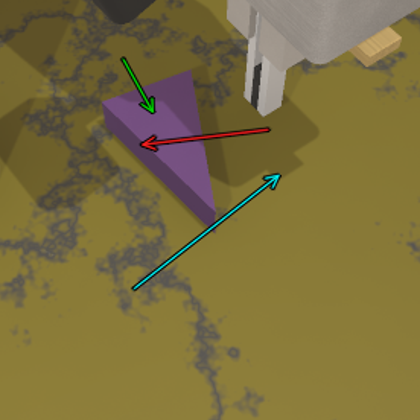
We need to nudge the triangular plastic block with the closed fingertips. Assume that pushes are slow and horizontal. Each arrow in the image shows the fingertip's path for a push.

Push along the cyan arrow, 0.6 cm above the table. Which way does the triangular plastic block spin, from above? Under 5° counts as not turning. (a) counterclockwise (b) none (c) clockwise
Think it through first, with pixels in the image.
The push goes from (134, 288) to (278, 175).
In the image, it goes mostly right.
The center of mass is at (168, 137). Projected to the push's height, it's at (169, 141).
The push's line passes below the center of mass.
Pushing right, below the center of mass, turns it counterclockwise.
Answer: a
